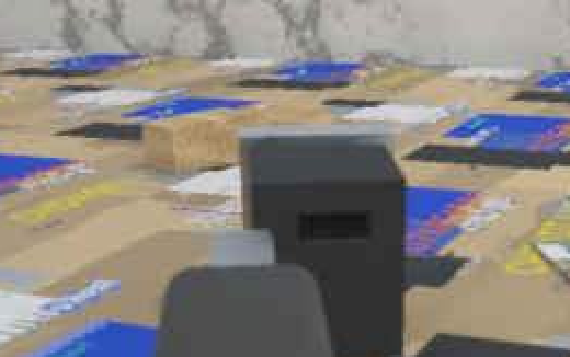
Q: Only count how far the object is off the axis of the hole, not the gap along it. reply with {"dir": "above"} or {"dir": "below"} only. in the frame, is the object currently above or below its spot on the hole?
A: {"dir": "above"}
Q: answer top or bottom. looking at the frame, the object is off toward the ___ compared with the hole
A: top
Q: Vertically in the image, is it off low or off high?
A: High
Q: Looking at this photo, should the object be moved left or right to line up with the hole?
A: It should be moved right.
